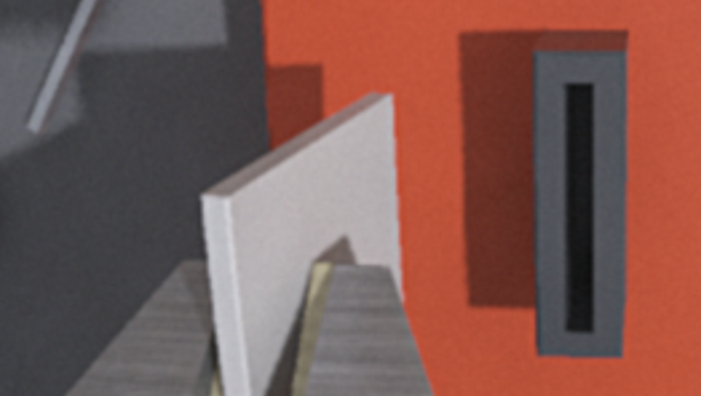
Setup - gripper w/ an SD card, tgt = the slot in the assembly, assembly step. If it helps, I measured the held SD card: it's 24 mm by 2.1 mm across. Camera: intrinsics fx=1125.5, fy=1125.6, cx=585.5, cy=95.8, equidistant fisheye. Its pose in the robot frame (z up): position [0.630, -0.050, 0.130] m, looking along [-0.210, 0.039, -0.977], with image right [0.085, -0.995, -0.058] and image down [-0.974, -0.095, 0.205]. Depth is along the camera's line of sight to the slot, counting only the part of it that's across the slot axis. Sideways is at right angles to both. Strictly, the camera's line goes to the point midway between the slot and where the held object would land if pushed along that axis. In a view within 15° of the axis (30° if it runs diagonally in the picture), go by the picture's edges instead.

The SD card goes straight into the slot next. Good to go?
Not yet. Swing the SD card's rear end 6 degrees right and 4 degrees toward the camera, pivoting on its leading end. Shift the SD card 15.9 mm right and 7.7 mm toward the camera. Then slide it straight in.
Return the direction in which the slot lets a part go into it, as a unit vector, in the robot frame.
[0.00, 0.00, -1.00]
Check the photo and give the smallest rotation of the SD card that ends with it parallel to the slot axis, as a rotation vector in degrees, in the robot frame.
[7, 1, 0]
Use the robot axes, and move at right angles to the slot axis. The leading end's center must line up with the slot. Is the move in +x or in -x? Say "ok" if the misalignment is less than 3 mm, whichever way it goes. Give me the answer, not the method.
ok
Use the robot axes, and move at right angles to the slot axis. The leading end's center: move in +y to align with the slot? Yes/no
No
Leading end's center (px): (388, 218)
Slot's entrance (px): (579, 212)
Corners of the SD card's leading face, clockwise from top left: (371, 92), (392, 93), (405, 336), (385, 334)
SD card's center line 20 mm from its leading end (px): (301, 298)
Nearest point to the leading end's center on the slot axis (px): (577, 221)
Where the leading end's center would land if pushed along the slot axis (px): (394, 209)
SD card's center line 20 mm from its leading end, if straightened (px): (330, 298)
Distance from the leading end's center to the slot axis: 17.7 mm
